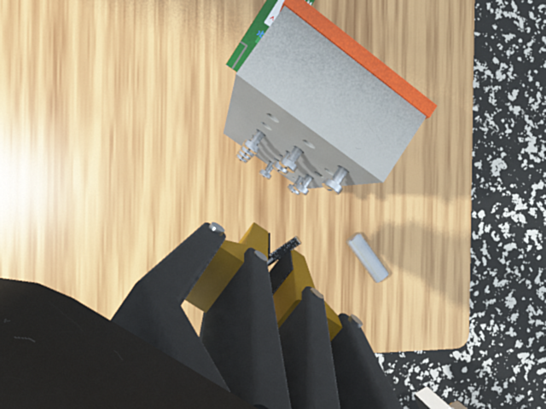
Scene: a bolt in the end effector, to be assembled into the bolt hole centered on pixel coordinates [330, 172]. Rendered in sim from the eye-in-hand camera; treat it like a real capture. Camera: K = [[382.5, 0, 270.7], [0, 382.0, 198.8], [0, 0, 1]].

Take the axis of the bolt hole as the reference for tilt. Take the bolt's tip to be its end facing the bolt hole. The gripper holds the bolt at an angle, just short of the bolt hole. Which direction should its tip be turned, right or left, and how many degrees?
Left, 21 degrees
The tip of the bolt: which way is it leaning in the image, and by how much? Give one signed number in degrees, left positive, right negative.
-21°
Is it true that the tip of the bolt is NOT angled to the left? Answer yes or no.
yes
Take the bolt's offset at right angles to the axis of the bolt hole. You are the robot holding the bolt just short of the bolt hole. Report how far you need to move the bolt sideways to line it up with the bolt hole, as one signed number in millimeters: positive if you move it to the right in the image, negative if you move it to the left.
-4.5 mm
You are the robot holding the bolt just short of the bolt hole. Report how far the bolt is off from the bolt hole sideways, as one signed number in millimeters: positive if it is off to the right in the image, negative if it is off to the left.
+4.5 mm
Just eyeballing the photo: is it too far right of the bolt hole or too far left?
It's too far right.
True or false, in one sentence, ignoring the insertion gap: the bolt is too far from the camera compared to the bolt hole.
False, it is not too far from the camera.
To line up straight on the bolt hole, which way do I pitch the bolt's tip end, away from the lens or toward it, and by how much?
Away from the lens, 17°
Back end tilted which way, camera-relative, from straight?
Away from the camera.
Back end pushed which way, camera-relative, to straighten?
Toward the camera.
